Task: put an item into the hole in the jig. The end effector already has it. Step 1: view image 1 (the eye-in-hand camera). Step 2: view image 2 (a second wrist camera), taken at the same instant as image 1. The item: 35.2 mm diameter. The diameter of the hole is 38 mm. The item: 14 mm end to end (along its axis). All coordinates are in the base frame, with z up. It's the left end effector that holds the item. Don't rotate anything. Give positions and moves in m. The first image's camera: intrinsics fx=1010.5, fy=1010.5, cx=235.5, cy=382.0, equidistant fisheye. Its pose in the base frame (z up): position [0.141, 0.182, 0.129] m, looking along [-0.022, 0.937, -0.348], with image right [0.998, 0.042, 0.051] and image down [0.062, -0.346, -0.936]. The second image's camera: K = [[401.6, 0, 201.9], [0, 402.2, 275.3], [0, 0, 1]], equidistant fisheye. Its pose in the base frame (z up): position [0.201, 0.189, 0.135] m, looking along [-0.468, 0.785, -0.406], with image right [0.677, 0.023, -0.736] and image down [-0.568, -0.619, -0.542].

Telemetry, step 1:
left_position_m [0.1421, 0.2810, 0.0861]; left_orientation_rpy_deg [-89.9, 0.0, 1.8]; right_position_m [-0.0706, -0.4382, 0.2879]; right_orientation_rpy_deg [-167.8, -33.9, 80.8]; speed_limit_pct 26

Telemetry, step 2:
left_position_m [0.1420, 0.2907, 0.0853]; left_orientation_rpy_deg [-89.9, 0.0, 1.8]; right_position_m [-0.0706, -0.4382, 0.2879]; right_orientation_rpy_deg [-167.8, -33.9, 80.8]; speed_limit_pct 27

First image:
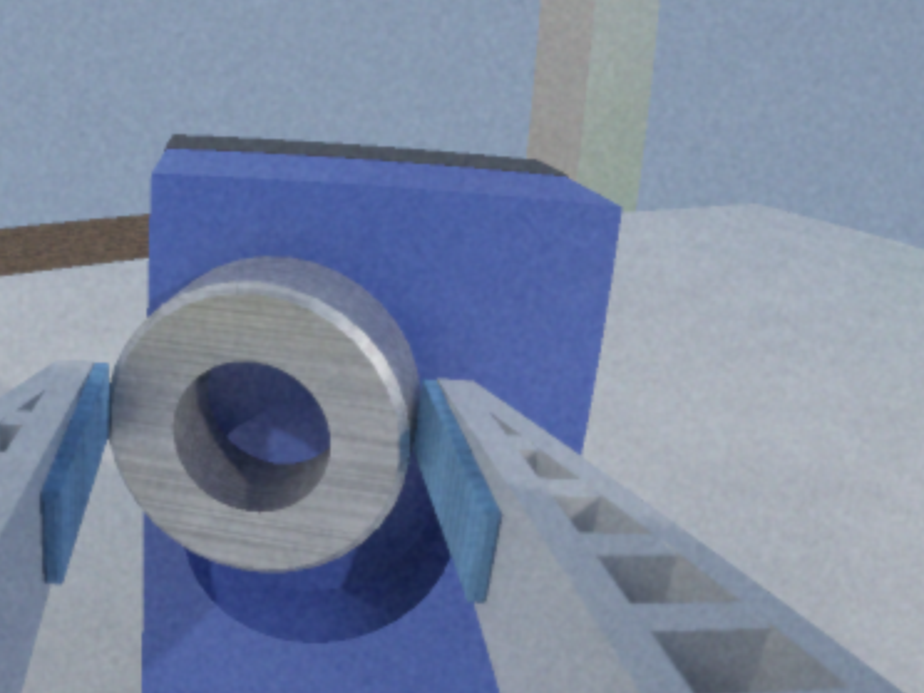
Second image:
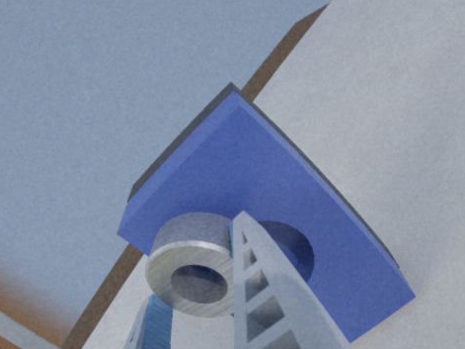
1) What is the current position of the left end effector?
[0.1420, 0.2907, 0.0853]
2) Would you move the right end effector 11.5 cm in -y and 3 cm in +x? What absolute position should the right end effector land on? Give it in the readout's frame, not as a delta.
[-0.0406, -0.5532, 0.2879]
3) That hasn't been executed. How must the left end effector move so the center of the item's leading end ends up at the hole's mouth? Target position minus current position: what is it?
[0.0073, 0.0048, -0.0208]
